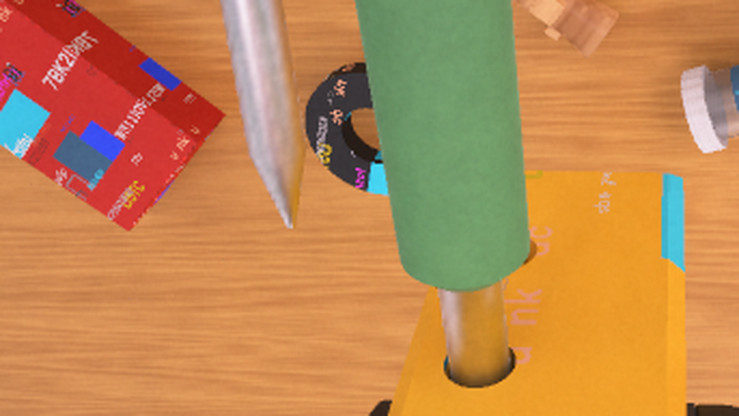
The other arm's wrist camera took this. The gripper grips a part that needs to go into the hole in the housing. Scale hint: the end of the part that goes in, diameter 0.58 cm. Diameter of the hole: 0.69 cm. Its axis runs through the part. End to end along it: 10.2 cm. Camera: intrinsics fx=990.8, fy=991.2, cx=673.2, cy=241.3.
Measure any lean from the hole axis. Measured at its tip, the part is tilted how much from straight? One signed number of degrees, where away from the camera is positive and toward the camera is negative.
-15°
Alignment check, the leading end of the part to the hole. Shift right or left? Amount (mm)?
Right, 22.0 mm
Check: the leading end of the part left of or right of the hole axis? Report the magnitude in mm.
Left, 22.0 mm
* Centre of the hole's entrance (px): [505, 250]
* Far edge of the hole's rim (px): [500, 233]
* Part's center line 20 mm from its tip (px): [258, 41]
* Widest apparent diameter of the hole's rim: 63 px
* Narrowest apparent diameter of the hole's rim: 36 px
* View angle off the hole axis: 54 degrees
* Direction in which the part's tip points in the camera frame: [0.03, 0.93, 0.36]
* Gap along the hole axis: 3.5 mm
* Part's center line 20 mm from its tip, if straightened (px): [249, 57]
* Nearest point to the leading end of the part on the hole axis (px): [503, 224]
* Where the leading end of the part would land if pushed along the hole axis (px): [298, 253]
